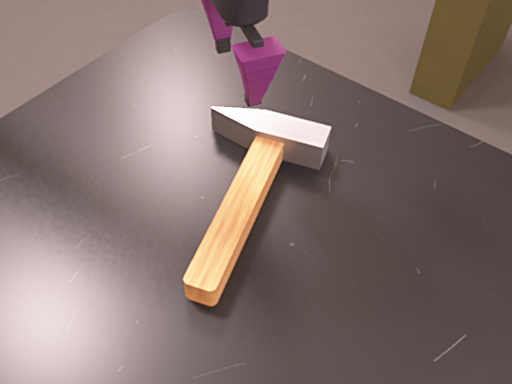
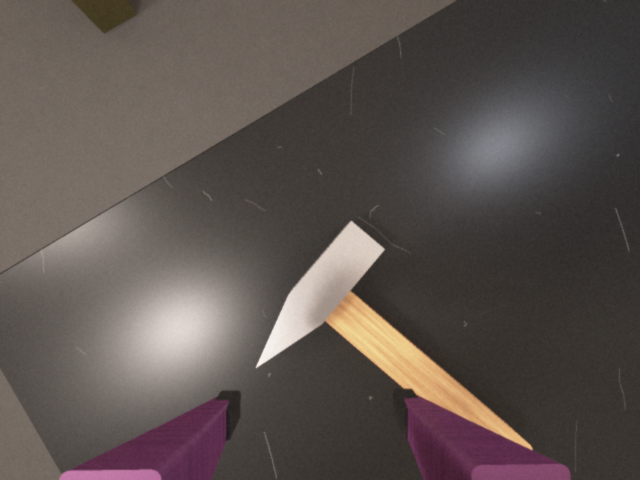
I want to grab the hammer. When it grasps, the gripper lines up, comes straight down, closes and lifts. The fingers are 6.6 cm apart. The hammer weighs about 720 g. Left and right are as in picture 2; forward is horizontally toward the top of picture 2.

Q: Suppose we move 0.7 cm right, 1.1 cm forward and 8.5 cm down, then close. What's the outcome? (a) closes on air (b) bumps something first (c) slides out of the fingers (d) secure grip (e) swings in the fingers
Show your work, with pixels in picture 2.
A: Open fingertips: (281, 324) and (370, 324)
Their height above the table: 1.1 cm
Way in: a finger hits the hammer at (276, 340).
Answer: b
